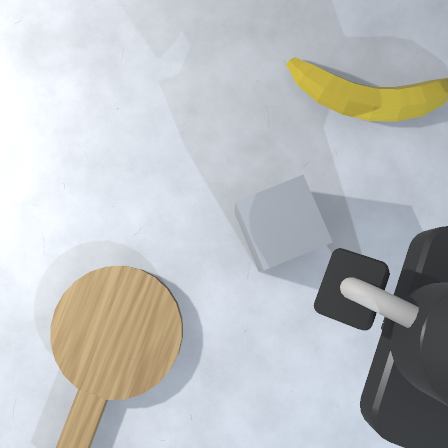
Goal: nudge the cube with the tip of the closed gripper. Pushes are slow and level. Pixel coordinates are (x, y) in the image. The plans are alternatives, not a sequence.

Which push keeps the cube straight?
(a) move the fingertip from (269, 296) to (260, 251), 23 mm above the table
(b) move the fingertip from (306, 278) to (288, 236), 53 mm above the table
(b)
